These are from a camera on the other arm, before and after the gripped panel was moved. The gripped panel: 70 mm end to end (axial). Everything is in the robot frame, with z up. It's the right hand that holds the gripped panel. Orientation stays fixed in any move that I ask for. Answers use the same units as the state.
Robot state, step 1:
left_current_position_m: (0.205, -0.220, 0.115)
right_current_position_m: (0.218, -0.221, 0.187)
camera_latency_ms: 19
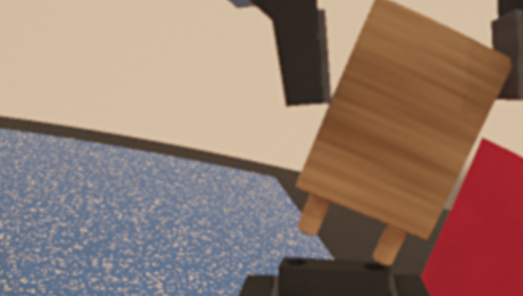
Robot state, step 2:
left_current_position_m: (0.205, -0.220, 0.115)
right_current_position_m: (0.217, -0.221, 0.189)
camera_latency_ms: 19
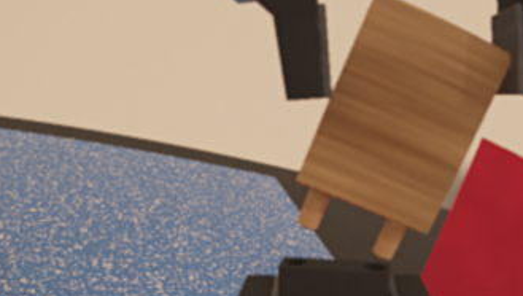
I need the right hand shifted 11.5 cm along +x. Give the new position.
(0.332, -0.221, 0.189)
